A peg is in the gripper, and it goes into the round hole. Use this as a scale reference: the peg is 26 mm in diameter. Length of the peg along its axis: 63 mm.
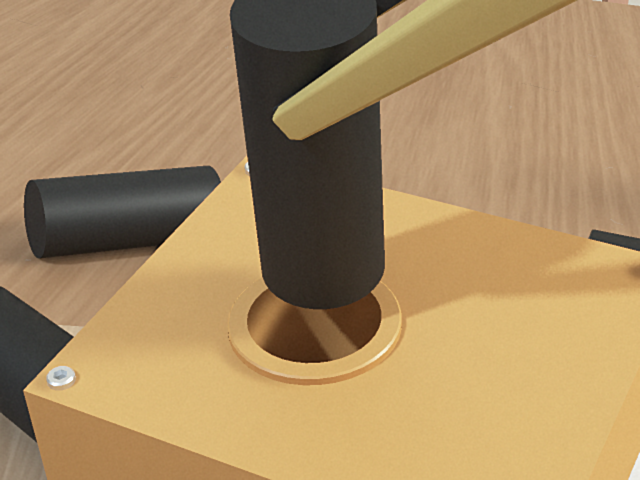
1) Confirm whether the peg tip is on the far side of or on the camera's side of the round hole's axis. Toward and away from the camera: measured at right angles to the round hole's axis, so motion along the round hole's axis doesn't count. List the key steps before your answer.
Tip at (323, 264), round hole at (314, 316)
Gap along the axis ≈ 8.5 mm
Pushed straight in, it lands at (325, 295)
Its miss has a component of 20.1 px away from the camera
Scale that way ≈ 3.09 px/mm
Offset = 20.1 / 3.09 = 6.5 mm
Answer: Far side
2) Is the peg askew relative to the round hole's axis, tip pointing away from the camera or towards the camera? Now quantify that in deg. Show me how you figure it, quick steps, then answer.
Tip at (323, 264)
50 mm back along its center line: (307, 67)
If it were straight, that would be at (309, 54)
The difference has a component of 11.8 px towards the camera
At about 2.73 px/mm, that's 11.8 / 2.73 = 4.3 mm
Its tail end leans asin(4.3 / 50) = 5° that way, so its tip points away from the camera
Answer: 5° away
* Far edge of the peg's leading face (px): (319, 223)
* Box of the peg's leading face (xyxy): [261, 223, 385, 309]
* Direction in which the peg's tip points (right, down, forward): [0.06, 0.73, 0.68]
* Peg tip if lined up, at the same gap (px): (311, 285)
